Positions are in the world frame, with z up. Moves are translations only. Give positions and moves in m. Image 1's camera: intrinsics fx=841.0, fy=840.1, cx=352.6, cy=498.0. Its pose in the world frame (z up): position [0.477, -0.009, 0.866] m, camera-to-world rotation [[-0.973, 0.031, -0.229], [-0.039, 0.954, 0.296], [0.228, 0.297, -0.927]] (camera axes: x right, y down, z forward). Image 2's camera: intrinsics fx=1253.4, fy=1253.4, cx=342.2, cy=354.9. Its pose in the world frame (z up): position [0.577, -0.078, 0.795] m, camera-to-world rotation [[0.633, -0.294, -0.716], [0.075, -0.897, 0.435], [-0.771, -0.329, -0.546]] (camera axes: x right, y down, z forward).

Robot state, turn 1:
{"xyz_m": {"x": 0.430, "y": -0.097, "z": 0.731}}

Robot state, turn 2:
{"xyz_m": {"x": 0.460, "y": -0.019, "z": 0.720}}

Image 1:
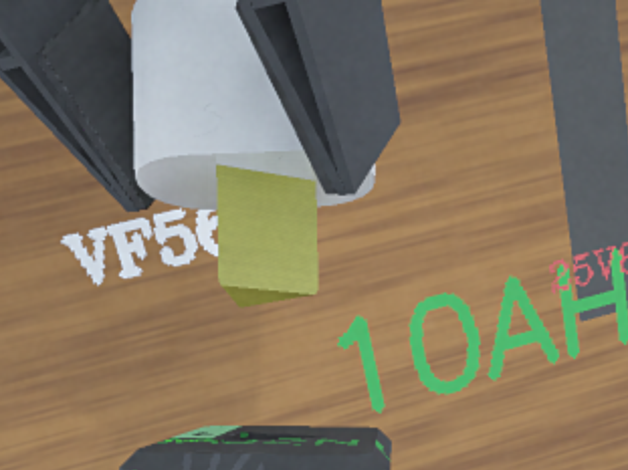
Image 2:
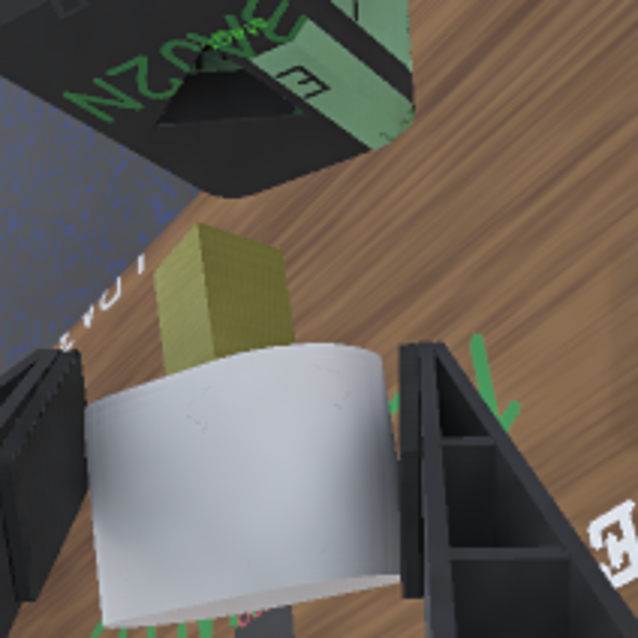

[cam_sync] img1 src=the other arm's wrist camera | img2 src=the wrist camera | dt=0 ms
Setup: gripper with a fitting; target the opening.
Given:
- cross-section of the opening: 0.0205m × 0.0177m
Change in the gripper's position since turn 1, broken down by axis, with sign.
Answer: {"x": 0.030, "y": 0.078, "z": -0.011}
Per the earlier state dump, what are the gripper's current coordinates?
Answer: {"x": 0.460, "y": -0.019, "z": 0.720}
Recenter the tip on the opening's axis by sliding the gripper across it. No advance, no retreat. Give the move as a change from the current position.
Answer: {"x": -0.001, "y": 0.000, "z": -0.002}
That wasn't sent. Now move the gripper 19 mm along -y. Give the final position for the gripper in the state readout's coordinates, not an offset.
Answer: {"x": 0.460, "y": -0.038, "z": 0.720}
